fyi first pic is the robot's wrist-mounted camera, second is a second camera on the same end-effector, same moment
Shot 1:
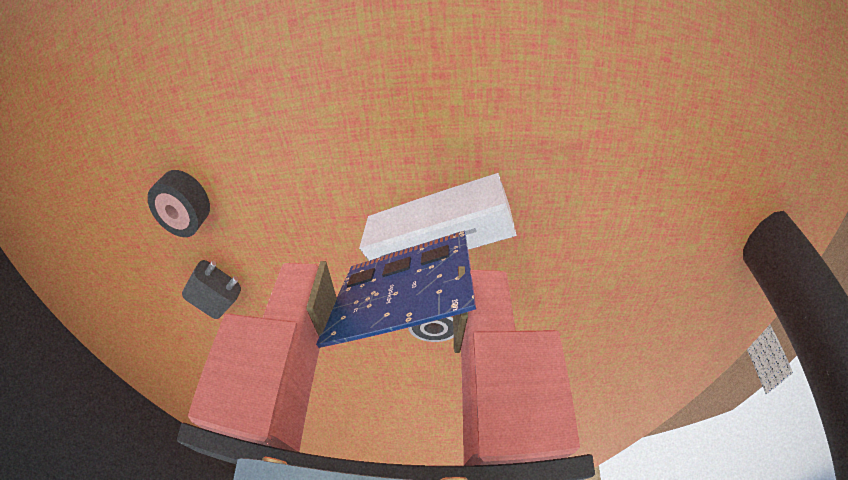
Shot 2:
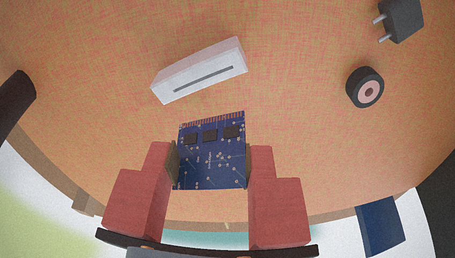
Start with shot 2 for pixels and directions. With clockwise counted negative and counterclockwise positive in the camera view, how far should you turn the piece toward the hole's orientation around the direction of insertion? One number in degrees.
+2°
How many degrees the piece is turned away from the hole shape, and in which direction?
2° clockwise
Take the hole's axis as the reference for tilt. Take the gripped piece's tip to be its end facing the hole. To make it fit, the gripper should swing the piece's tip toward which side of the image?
Right
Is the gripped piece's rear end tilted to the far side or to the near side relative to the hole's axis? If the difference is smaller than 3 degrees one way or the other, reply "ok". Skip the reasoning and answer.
far side
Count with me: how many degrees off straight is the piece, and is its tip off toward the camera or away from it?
16 degrees, toward the camera.
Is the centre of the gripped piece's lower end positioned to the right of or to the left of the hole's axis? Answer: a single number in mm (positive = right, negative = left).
10.3
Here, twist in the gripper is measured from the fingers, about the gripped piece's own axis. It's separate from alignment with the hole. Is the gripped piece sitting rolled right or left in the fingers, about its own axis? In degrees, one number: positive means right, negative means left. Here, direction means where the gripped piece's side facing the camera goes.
-22
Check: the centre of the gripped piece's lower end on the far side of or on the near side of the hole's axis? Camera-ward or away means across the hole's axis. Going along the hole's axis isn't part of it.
far side
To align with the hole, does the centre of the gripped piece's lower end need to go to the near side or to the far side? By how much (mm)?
near side, 14.4 mm
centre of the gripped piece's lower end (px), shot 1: (406, 250)
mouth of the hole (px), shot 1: (426, 244)
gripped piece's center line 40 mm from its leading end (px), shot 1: (392, 315)
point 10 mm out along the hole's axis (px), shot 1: (425, 259)
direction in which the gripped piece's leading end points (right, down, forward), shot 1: [0.05, -0.43, 0.90]
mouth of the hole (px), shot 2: (201, 79)
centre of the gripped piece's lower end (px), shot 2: (209, 117)
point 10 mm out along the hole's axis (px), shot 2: (199, 87)
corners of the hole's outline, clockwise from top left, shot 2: (172, 90), (232, 65), (233, 68), (174, 92)
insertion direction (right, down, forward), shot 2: [0.01, -0.72, 0.69]
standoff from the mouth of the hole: 21.6 mm
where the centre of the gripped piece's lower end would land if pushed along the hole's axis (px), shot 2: (212, 98)
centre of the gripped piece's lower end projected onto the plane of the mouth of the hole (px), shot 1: (410, 215)
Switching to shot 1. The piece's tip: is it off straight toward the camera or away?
Away, by 16°.
